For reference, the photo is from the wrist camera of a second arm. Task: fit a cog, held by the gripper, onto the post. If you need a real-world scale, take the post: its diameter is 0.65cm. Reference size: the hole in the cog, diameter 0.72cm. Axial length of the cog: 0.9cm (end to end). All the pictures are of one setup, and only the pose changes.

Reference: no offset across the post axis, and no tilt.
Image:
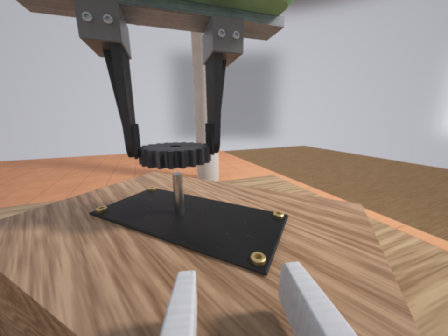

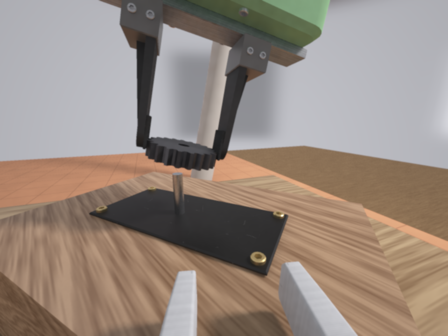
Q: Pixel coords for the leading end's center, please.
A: (181, 159)
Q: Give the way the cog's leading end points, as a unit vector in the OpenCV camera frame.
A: [-0.23, 0.95, 0.23]

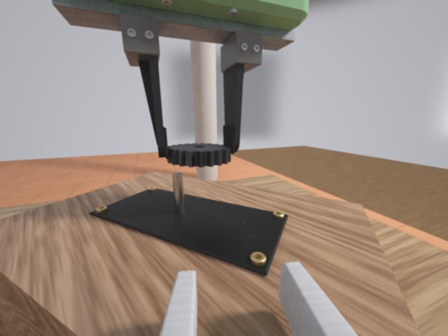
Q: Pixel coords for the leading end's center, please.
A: (199, 160)
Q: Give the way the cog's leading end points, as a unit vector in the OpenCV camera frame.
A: [-0.01, 0.97, 0.24]

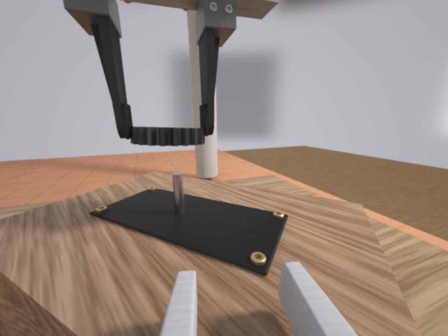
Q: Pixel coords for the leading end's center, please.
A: (169, 142)
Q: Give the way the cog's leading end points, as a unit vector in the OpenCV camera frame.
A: [-0.03, 0.98, 0.20]

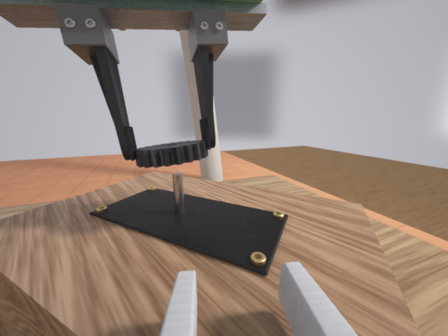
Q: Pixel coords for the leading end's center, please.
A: (173, 159)
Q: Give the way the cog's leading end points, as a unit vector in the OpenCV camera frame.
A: [0.11, 0.97, 0.22]

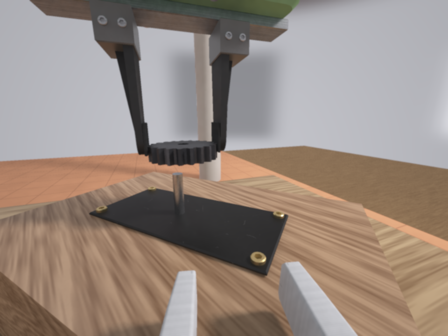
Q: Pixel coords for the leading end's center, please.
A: (184, 158)
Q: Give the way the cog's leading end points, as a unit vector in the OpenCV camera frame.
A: [0.01, 0.97, 0.25]

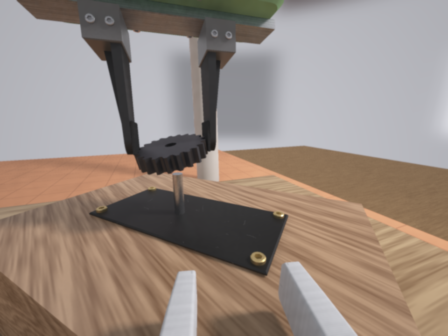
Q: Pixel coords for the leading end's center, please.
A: (174, 158)
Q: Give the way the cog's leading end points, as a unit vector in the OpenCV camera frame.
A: [0.14, 0.89, 0.44]

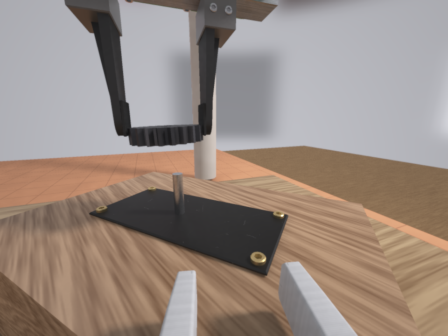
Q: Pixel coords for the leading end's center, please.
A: (168, 141)
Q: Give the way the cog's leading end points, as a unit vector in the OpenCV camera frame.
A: [0.04, 0.97, 0.25]
